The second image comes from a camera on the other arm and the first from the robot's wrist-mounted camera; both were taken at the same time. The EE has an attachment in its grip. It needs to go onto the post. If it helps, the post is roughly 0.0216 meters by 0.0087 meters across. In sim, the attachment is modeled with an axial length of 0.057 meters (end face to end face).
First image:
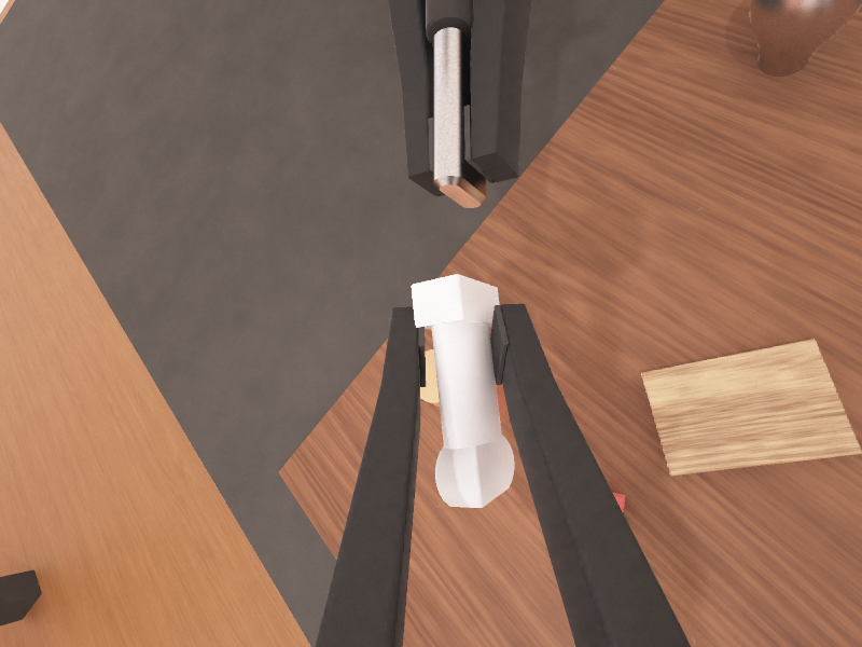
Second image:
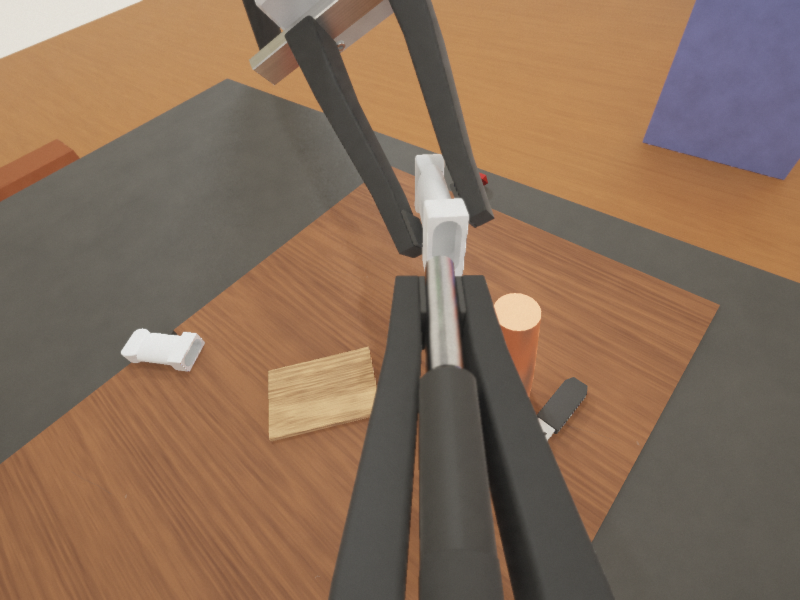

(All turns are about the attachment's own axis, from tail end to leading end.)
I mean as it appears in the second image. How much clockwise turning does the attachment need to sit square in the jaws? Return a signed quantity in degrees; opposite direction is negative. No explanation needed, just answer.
-31
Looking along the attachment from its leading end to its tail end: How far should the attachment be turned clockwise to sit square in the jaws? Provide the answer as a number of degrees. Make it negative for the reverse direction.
-31
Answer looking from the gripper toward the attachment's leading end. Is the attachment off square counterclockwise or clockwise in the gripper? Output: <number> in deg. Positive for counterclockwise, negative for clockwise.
31
